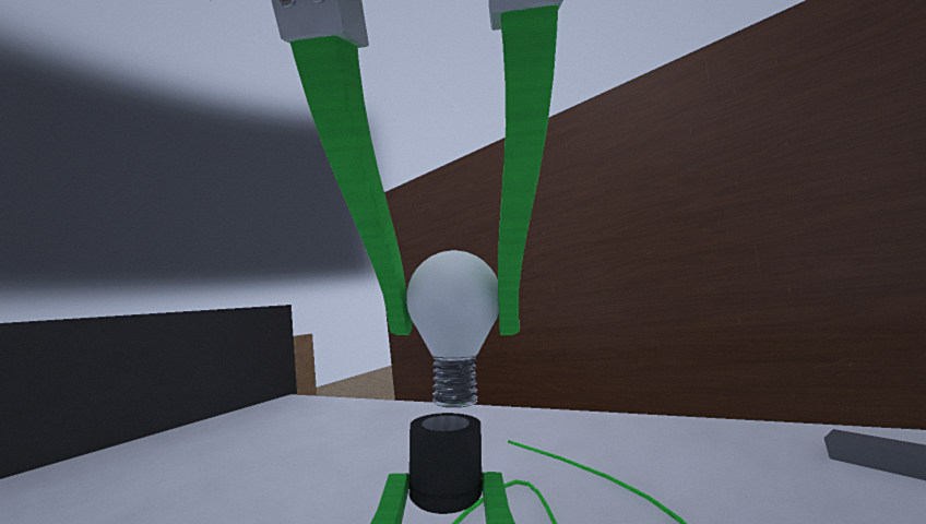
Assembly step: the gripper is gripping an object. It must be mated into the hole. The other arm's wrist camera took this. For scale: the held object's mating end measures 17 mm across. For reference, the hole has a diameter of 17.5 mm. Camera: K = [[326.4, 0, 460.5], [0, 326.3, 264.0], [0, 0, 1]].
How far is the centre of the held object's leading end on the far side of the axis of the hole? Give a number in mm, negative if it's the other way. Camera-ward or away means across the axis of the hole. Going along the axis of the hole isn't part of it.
-1
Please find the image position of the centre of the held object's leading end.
(455, 401)
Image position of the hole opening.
(445, 422)
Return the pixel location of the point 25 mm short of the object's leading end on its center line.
(454, 332)
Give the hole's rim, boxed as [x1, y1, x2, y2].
[421, 415, 469, 430]
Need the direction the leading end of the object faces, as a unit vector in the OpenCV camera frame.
[0.01, 0.99, -0.14]
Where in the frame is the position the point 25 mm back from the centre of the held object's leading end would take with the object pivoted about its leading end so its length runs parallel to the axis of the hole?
(454, 332)
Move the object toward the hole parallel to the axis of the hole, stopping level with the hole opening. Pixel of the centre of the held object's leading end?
(455, 423)
